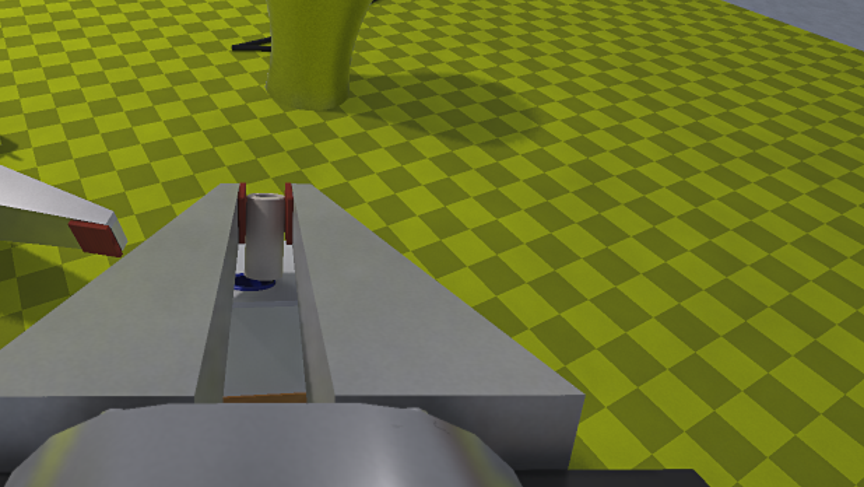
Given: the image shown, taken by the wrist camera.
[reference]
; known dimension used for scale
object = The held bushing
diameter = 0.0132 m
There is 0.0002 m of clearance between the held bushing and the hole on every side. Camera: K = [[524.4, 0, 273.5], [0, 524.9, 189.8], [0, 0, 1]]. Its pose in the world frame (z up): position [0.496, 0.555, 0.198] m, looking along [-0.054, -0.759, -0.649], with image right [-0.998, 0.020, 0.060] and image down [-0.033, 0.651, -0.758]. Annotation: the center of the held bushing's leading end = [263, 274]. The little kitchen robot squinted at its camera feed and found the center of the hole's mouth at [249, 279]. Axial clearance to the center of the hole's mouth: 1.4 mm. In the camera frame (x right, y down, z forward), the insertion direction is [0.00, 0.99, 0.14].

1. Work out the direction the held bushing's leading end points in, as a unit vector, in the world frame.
[0.00, 0.54, -0.84]
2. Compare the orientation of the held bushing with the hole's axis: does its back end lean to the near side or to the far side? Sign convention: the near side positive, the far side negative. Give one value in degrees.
0
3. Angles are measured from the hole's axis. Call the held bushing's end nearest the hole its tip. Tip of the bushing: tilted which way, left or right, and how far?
2° to the left
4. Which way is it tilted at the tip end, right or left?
left
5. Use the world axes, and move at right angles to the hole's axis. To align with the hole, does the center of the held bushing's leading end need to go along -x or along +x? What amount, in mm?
+x, 4.6 mm
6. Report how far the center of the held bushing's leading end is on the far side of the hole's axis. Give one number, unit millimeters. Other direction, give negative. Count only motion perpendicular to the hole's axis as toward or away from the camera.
1.1
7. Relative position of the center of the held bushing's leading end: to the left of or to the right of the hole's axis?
right
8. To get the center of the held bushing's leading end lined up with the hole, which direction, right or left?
left
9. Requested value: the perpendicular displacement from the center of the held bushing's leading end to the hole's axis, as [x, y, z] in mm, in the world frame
[4.6, 0.9, 0.4]
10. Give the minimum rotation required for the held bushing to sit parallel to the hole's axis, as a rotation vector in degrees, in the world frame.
[0, 2, 1]
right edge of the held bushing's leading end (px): [282, 275]
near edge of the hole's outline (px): [249, 286]
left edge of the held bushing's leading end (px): [244, 274]
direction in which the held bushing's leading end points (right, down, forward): [-0.04, 0.99, 0.14]
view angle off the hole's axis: 72°
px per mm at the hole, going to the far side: 0.9
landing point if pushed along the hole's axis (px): [263, 278]
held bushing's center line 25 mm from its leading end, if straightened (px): [263, 202]
